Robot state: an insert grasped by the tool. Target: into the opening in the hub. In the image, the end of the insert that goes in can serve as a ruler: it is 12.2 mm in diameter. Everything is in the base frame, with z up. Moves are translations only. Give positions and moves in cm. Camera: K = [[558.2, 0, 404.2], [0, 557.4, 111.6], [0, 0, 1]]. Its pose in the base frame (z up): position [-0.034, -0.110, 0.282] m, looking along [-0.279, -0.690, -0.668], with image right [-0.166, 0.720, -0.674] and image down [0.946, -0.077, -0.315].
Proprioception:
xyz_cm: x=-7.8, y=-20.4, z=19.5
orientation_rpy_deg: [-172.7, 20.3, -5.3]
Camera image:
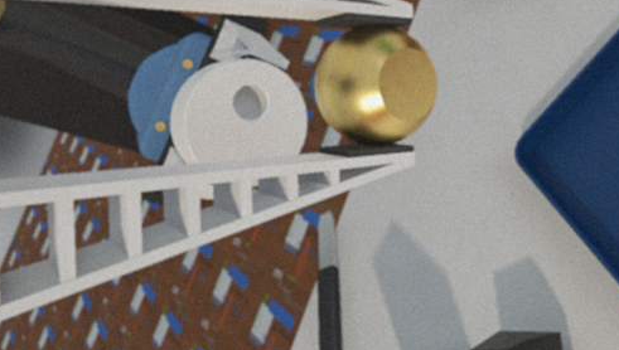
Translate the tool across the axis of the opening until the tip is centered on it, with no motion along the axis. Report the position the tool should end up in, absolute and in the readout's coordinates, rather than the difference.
x=-7.5, y=-20.4, z=19.2
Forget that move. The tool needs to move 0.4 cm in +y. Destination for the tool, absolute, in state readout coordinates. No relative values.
x=-7.8, y=-20.0, z=19.5
